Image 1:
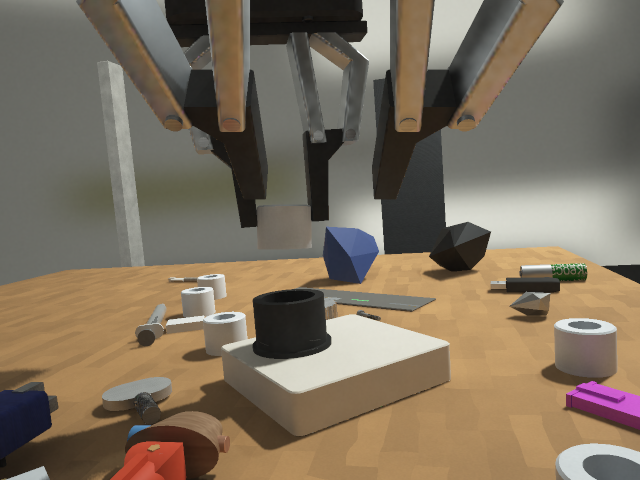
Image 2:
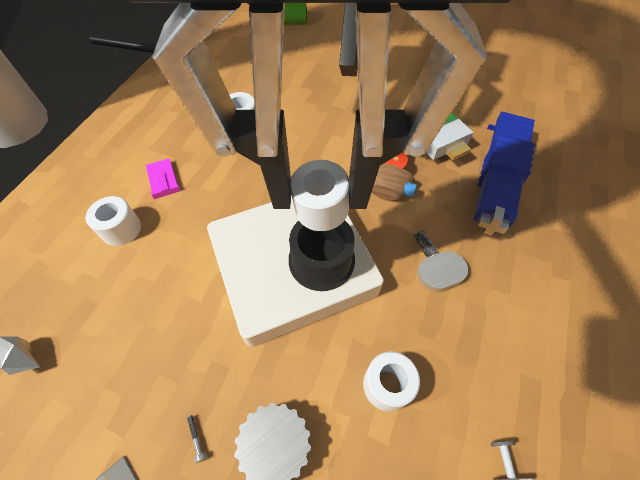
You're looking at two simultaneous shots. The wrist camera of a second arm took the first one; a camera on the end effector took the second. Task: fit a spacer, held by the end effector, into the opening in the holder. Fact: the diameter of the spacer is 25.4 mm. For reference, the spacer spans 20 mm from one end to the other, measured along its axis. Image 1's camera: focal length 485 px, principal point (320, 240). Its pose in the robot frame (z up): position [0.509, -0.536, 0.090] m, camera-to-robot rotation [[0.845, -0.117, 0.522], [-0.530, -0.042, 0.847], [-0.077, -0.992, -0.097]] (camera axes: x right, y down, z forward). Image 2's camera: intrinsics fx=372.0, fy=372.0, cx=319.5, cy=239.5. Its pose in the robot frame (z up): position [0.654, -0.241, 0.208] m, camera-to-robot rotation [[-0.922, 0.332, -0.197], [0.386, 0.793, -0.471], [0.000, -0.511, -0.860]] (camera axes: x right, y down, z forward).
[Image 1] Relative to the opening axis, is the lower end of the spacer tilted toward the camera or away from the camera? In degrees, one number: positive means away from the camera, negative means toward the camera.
-4

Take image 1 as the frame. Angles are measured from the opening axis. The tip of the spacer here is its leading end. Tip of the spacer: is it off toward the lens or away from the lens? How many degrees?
Toward the lens, 4°

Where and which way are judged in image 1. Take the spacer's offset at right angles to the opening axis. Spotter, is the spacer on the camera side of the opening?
Yes

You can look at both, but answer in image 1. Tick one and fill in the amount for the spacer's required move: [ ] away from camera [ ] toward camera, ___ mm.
Away from camera, 3.2 mm

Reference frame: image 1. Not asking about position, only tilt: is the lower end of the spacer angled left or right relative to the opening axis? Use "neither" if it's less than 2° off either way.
left

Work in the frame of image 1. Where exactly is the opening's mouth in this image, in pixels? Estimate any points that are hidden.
(288, 296)

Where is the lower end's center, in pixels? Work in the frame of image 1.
(284, 248)

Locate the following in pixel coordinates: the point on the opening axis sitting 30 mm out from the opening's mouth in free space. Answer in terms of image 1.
(282, 234)

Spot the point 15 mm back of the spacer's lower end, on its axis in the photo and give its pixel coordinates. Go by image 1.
(284, 216)

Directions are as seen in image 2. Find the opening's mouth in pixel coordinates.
(321, 239)

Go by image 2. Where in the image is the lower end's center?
(322, 207)

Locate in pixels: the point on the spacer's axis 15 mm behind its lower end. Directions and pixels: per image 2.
(319, 189)

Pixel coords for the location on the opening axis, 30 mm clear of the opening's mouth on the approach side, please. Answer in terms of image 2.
(322, 204)

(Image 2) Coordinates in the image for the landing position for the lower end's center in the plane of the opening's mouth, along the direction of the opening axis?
(321, 233)

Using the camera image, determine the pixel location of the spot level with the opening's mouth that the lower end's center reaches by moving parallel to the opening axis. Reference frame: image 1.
(288, 297)

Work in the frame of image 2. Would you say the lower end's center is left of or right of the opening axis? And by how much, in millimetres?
0.0 mm
